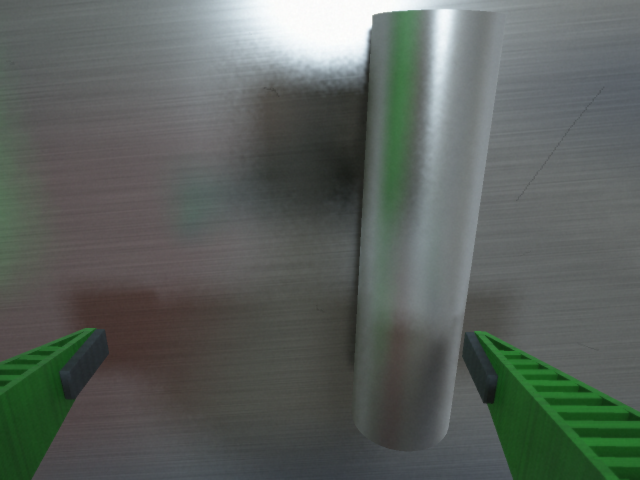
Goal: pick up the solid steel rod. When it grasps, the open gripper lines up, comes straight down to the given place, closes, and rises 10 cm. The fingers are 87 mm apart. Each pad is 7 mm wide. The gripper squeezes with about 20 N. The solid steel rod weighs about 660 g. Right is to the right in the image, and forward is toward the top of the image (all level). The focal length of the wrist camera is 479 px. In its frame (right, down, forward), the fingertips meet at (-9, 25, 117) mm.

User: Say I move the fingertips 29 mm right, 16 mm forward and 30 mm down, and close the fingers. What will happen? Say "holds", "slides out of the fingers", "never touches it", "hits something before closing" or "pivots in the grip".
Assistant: holds

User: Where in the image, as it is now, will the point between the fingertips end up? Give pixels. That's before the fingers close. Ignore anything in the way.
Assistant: (393, 238)

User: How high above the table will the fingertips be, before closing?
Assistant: 9 mm
